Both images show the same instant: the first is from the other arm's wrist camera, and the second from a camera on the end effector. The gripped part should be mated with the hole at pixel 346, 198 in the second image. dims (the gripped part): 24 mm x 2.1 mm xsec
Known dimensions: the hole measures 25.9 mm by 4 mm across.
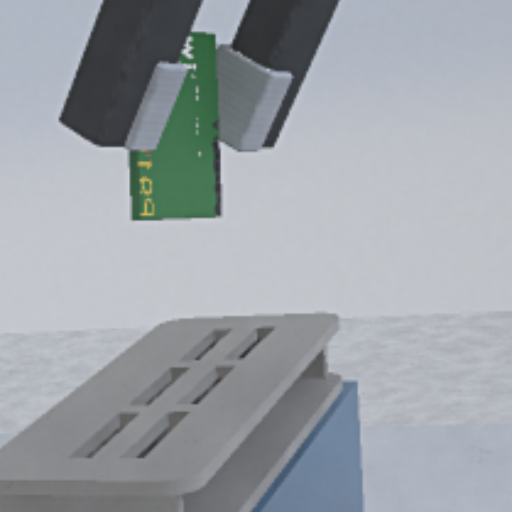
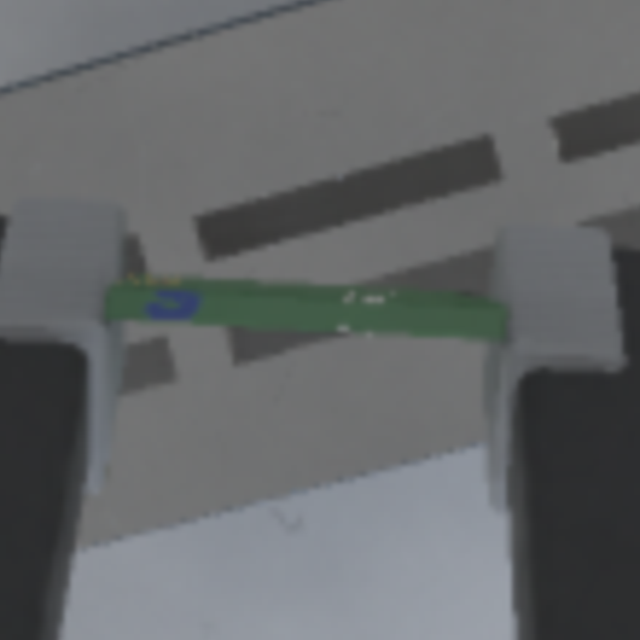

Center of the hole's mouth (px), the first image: (160, 385)
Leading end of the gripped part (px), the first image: (178, 219)
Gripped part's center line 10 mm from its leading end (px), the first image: (175, 160)
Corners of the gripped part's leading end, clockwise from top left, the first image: (131, 221), (141, 220), (222, 216), (212, 217)
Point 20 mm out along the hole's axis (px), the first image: (150, 277)
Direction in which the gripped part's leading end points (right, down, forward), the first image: [0.07, 0.98, 0.18]
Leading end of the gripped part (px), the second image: (307, 298)
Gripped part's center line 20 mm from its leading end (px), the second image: (307, 306)
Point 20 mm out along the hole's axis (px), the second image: (306, 210)
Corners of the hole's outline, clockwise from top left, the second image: (192, 216), (491, 133), (504, 180), (205, 263)
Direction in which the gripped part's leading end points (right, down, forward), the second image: [-0.04, -0.03, 1.00]
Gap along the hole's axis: 30.1 mm
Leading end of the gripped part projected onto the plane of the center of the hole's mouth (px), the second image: (368, 268)
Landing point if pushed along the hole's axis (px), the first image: (192, 384)

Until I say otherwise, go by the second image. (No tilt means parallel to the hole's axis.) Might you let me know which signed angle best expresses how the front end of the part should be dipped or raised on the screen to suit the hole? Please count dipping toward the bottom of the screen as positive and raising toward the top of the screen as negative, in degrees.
-3°

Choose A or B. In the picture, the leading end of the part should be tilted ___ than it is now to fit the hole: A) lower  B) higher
B

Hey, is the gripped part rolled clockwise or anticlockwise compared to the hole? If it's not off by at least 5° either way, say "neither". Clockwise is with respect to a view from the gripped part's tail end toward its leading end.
Clockwise

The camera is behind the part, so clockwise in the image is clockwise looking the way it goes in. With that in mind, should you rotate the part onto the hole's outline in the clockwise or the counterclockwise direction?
Rotate it in the counterclockwise direction.

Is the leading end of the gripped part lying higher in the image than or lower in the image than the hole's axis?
Lower

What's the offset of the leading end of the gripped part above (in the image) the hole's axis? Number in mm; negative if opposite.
-5.8

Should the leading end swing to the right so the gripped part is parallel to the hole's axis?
Yes

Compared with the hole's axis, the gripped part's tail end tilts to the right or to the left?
Right
